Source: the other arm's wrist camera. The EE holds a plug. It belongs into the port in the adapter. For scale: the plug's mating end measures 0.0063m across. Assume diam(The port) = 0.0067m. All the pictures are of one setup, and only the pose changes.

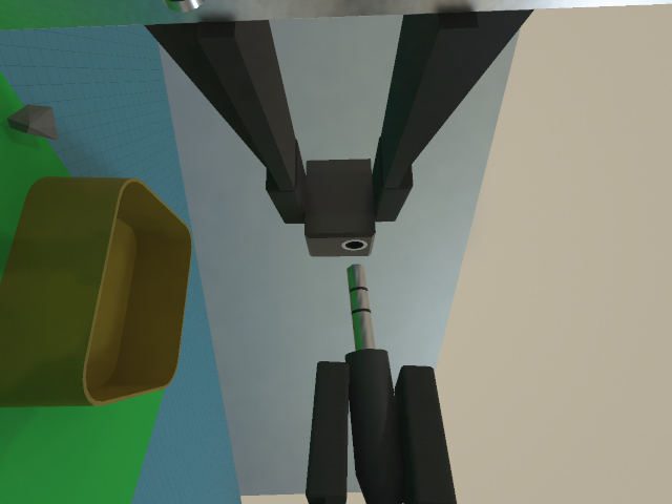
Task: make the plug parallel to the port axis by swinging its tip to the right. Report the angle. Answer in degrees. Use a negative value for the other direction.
4

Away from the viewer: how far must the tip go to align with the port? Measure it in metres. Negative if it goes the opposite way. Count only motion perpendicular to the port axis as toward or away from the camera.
0.0000

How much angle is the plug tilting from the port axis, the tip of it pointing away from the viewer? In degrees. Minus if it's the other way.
7
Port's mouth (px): (354, 245)

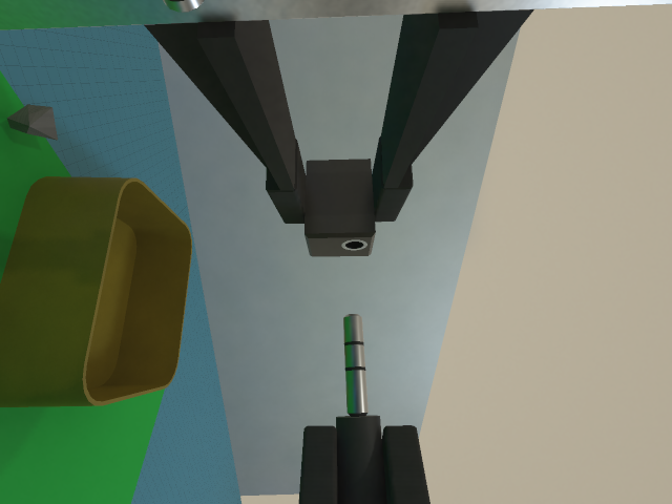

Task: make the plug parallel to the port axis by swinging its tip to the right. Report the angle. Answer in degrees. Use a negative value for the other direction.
1

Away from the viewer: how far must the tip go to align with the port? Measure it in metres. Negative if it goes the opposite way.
-0.0013

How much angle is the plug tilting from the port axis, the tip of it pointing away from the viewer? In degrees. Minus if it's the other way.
2
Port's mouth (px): (354, 245)

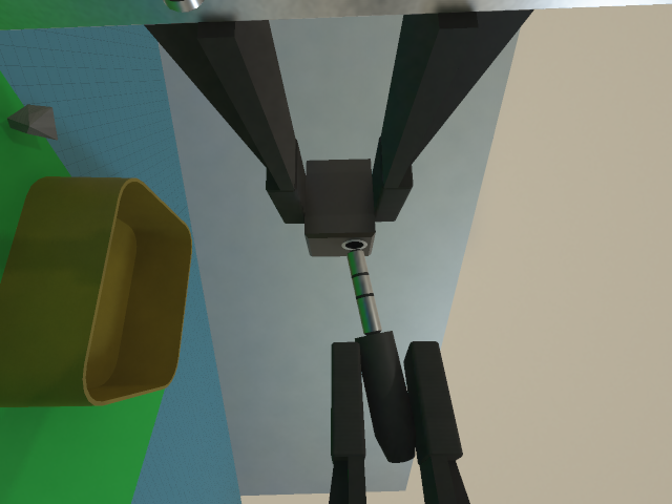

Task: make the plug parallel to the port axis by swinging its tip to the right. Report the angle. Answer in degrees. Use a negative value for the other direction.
10

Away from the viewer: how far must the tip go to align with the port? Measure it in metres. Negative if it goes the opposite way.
-0.0017

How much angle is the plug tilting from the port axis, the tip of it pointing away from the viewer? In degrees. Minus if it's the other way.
-7
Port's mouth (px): (354, 245)

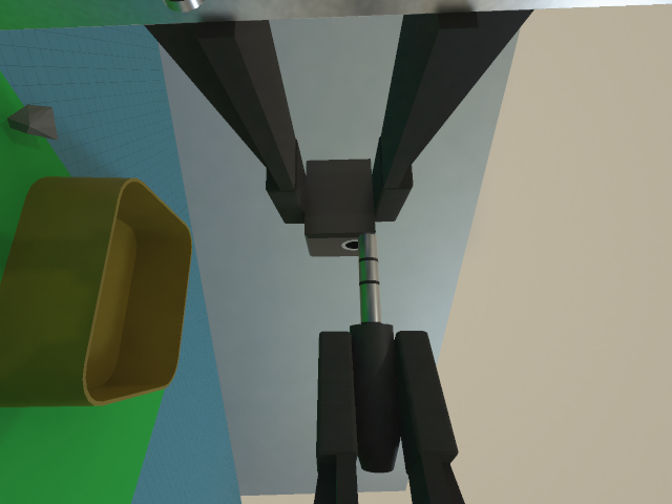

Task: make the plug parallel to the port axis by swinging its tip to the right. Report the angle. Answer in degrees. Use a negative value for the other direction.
-1

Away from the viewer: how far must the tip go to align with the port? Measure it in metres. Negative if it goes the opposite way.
0.0087

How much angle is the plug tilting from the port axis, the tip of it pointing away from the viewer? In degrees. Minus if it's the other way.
-3
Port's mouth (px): (354, 245)

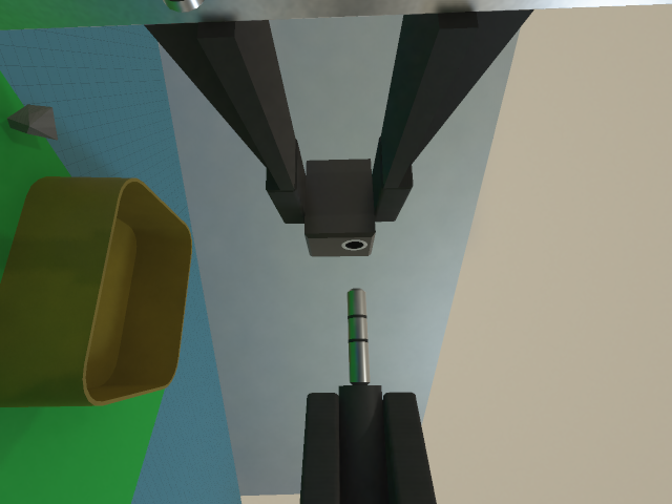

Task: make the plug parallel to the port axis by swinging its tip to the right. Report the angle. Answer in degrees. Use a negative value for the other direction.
0

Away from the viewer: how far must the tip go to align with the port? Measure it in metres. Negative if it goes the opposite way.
0.0000

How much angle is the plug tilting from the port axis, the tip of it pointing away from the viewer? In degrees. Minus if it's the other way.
0
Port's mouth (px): (354, 245)
